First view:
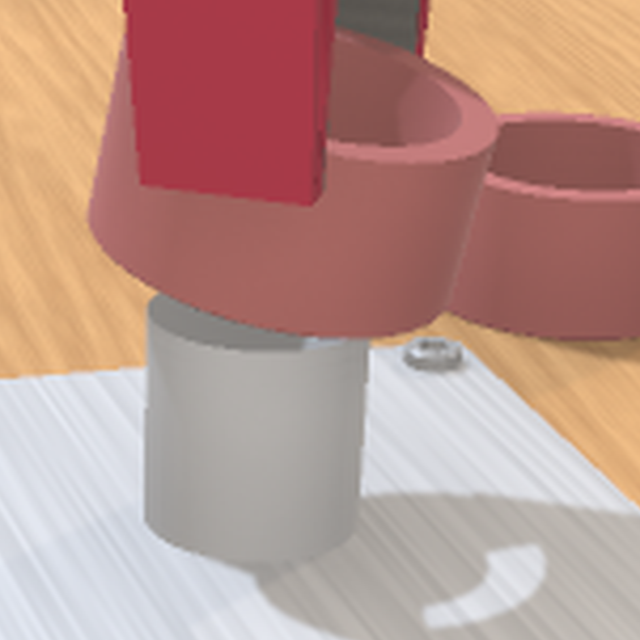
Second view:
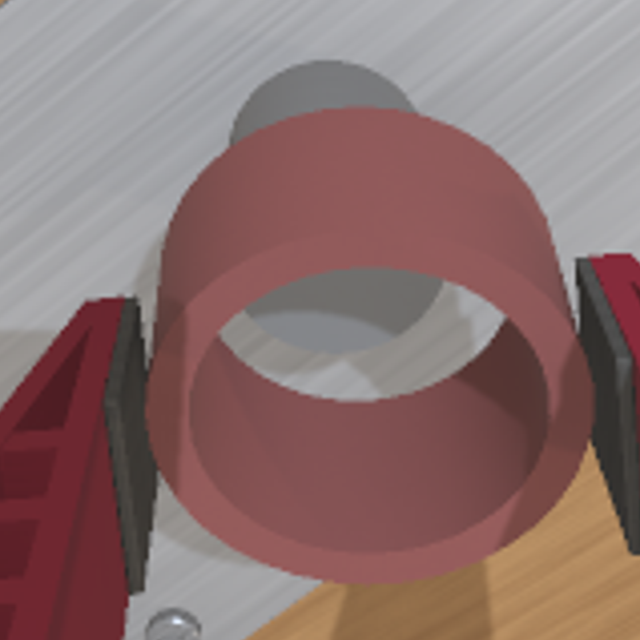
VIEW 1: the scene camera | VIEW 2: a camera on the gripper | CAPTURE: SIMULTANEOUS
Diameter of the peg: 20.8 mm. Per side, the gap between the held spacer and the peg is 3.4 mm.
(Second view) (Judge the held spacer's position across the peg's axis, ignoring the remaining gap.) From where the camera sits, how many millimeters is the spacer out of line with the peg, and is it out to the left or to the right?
2 mm, to the right
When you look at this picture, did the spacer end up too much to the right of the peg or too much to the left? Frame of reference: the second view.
right
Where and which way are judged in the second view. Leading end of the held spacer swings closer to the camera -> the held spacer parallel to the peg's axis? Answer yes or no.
no
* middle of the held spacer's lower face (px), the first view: (269,254)
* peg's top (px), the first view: (259,311)
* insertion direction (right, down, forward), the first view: [-0.04, 0.85, 0.53]
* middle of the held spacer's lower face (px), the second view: (357,274)
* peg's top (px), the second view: (335,247)
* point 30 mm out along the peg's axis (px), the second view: (350,444)
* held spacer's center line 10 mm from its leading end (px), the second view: (363,355)
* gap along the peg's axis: 5 mm
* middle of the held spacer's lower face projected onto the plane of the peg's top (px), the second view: (354,248)
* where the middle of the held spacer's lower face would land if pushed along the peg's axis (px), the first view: (267,305)
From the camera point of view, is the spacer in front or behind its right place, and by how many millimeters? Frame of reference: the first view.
Behind, 2 mm
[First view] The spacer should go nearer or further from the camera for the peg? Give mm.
Nearer, 2 mm.
